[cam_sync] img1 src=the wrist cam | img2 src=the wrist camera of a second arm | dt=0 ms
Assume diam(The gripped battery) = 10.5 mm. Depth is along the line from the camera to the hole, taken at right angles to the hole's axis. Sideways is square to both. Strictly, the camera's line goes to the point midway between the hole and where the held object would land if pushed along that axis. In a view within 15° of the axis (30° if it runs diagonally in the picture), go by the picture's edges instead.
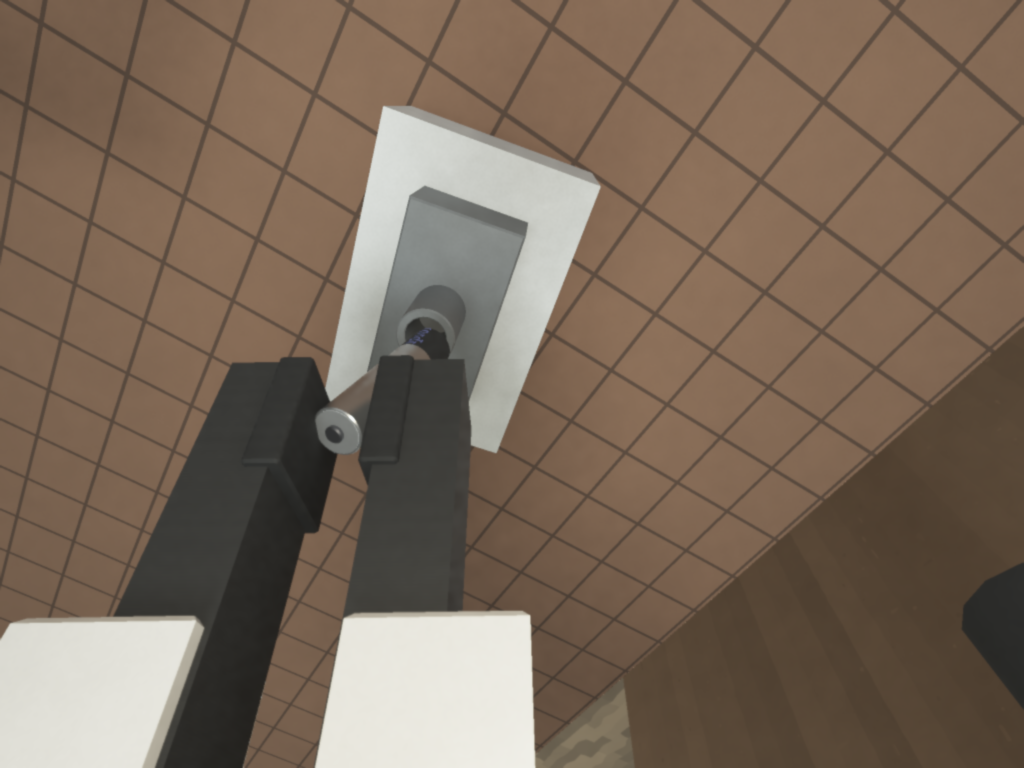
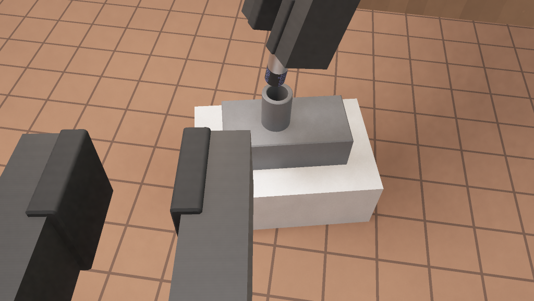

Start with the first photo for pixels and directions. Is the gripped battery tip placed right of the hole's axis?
yes

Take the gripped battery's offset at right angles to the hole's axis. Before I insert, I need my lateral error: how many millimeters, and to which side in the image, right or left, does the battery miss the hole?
3 mm, right

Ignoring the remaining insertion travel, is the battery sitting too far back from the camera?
No.

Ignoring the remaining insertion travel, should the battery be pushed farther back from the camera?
Yes.

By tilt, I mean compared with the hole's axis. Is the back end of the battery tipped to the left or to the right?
left

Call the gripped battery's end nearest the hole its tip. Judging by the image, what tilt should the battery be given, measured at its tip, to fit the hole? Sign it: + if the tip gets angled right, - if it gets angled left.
-12°
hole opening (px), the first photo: (425, 337)
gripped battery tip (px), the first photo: (431, 347)
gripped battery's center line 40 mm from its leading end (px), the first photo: (347, 422)
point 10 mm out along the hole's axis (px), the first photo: (417, 352)
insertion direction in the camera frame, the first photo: [0.06, -0.45, 0.89]
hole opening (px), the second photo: (277, 92)
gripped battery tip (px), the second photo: (274, 78)
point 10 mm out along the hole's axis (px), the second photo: (278, 78)
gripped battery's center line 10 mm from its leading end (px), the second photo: (277, 66)
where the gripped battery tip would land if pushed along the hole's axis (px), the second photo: (274, 88)
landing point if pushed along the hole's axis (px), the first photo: (436, 336)

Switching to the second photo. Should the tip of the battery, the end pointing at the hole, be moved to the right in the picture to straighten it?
Yes

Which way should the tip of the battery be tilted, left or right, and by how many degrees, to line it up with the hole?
Right, 6 degrees
